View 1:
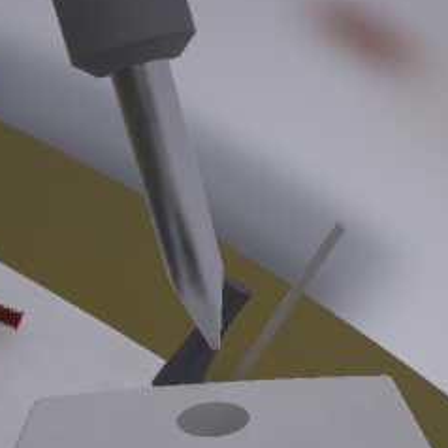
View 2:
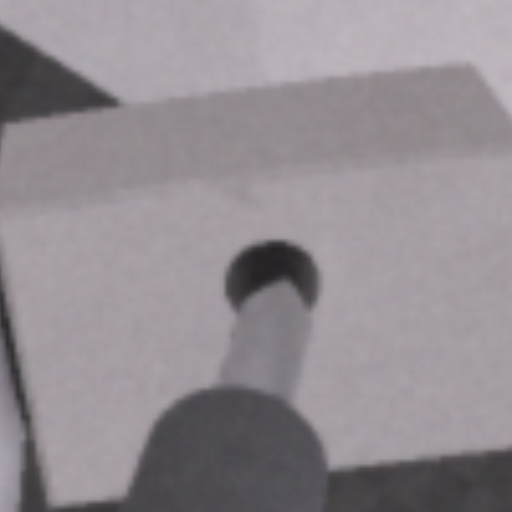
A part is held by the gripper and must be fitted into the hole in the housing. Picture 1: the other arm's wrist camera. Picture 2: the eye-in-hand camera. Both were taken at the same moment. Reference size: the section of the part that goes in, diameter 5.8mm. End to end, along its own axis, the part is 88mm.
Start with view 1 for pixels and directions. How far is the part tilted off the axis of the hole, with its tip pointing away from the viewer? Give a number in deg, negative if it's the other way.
-0.7
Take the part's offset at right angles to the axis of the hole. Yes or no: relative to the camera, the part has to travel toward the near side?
Yes
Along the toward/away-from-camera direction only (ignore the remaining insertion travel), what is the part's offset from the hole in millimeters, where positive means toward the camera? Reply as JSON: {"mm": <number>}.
{"mm": -2.9}
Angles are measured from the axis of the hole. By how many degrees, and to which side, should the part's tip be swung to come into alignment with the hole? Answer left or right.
10.4 degrees, left
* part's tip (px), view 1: [216, 348]
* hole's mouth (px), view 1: [213, 418]
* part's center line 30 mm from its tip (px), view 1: [143, 81]
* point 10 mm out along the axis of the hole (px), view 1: [207, 335]
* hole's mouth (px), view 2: [272, 284]
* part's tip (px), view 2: [285, 282]
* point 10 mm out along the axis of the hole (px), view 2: [282, 328]
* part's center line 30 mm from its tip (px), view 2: [241, 445]
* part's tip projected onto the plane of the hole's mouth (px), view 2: [277, 252]
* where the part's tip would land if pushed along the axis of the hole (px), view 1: [219, 406]
